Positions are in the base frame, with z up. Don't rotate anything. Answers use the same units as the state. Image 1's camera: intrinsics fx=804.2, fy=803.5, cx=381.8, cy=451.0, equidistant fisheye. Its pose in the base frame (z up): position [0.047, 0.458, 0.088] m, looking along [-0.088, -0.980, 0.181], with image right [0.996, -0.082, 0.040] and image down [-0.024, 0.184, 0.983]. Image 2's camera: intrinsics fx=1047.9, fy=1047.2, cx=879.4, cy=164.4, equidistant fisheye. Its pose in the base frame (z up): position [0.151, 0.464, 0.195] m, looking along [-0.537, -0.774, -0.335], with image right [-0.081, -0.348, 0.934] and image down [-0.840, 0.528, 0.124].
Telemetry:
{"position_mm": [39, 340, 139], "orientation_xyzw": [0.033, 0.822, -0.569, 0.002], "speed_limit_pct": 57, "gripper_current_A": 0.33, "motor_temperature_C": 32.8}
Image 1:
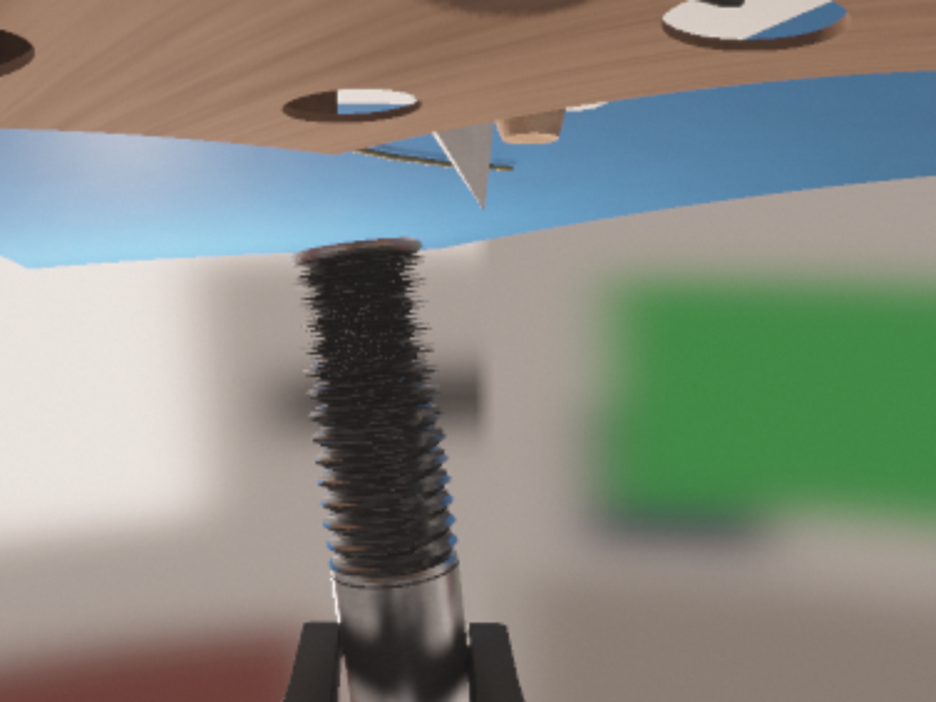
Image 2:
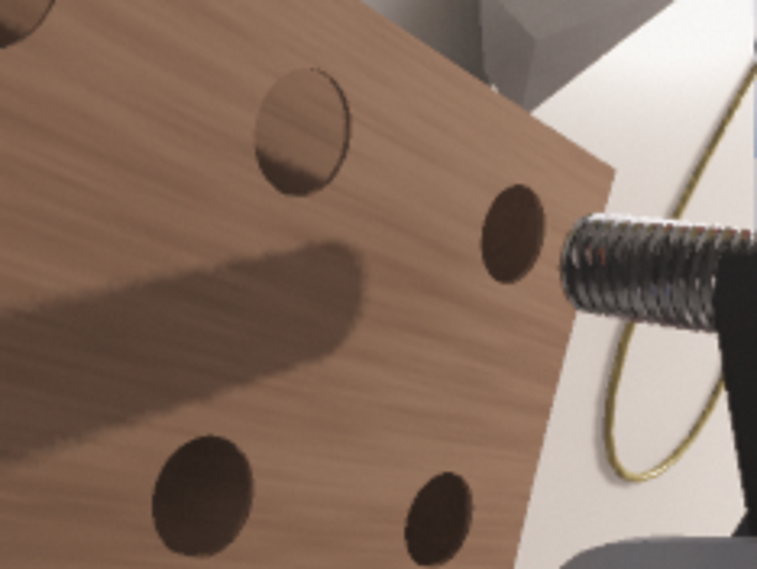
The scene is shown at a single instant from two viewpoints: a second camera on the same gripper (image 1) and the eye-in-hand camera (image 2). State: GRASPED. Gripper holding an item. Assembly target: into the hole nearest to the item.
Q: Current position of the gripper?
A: [39, 340, 139]
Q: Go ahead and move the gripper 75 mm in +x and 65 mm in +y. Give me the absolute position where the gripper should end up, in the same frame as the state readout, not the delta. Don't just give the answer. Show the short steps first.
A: Now at [39, 340, 139]
Move by [75, 65, 0]
x: 39 + 75 = 114
y: 340 + 65 = 405
z: 139 + 0 = 139
So: [114, 405, 139]
